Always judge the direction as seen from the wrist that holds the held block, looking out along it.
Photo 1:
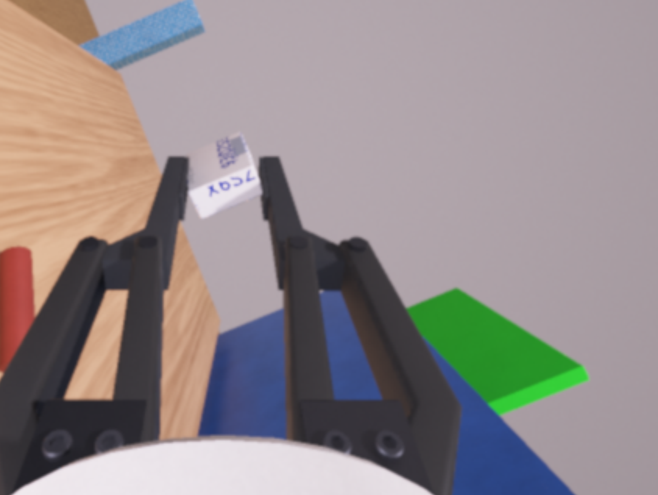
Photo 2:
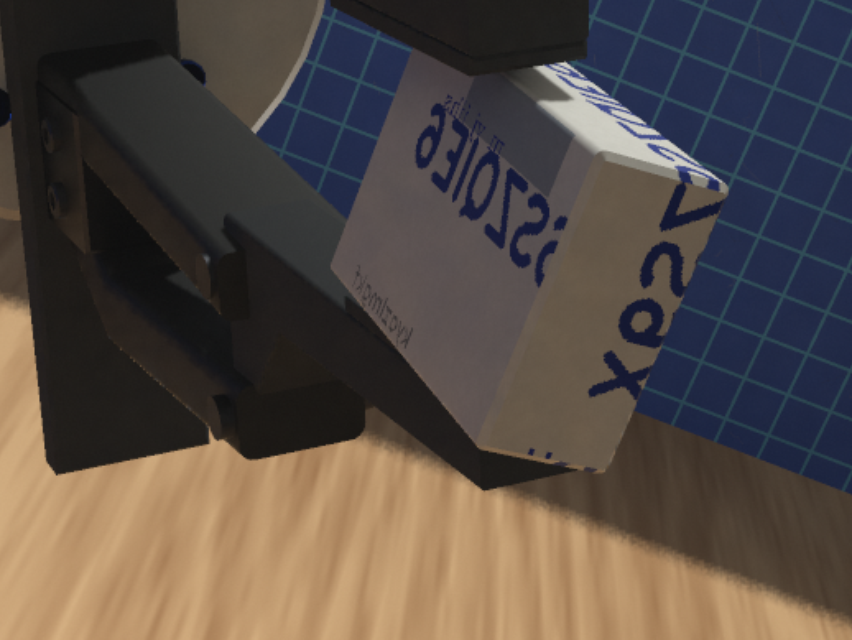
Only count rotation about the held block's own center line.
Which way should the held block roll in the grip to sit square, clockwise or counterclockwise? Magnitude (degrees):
clockwise, 22°

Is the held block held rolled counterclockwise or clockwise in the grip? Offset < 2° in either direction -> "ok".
counterclockwise

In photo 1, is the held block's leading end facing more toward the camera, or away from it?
away
